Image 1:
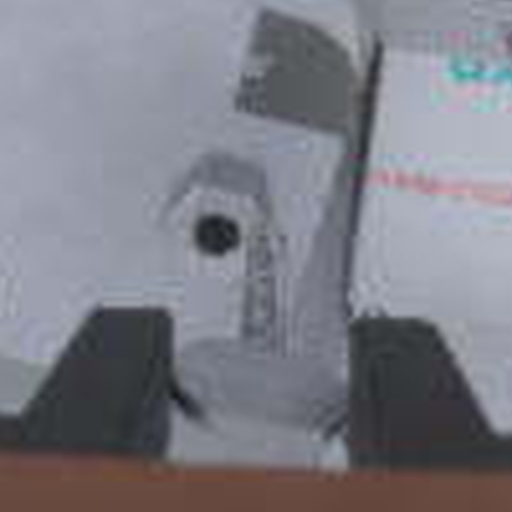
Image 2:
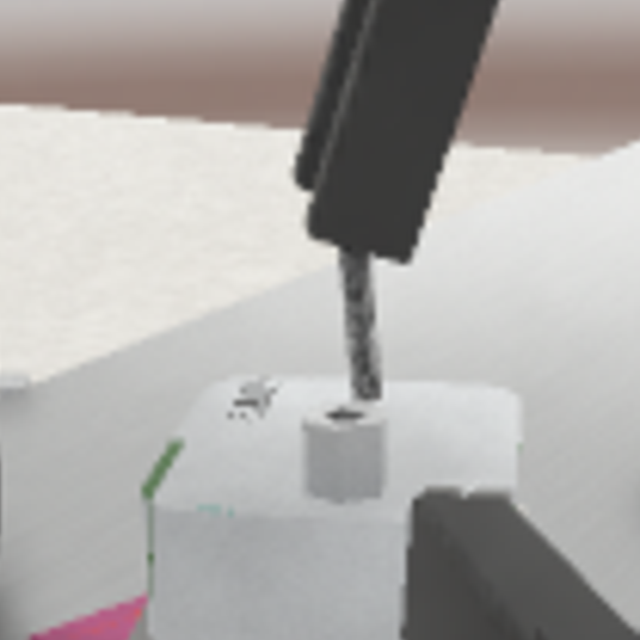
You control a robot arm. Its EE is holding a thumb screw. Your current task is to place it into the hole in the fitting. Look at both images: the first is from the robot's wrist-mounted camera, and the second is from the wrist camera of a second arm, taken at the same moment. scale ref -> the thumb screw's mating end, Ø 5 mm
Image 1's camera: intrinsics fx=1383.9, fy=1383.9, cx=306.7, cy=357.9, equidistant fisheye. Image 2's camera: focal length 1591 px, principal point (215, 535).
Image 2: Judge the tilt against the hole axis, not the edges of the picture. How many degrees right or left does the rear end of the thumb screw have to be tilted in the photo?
5.3° right.

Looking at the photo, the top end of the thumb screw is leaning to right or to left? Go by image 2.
left

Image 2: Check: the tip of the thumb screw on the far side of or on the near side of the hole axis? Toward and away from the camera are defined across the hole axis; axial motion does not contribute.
Near side

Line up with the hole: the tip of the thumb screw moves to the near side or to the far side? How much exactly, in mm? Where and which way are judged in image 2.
Far side, 6 mm

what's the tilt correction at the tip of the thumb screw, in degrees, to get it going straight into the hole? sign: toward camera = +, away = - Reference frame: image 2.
+3.3°

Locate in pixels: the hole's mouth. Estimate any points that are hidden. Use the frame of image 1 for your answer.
(215, 237)

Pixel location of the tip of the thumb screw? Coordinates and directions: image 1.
(266, 236)

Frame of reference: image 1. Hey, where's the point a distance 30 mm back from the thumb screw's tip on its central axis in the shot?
(260, 379)

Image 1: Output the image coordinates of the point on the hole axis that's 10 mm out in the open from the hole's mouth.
(207, 272)

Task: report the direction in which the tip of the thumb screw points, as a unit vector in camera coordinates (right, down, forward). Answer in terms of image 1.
[0.00, -0.59, 0.81]

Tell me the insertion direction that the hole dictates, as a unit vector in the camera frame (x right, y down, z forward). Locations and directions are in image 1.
[0.04, -0.50, 0.86]

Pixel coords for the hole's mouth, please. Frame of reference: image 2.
(345, 414)

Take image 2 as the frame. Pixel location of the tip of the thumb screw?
(367, 397)

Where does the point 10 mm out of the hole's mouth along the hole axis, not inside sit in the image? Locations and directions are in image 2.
(345, 355)

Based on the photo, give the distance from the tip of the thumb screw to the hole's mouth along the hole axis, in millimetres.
5 mm

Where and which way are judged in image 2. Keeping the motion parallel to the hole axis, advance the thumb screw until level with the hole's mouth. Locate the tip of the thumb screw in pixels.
(367, 427)

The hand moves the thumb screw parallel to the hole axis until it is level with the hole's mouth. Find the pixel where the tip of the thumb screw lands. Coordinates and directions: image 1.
(268, 220)
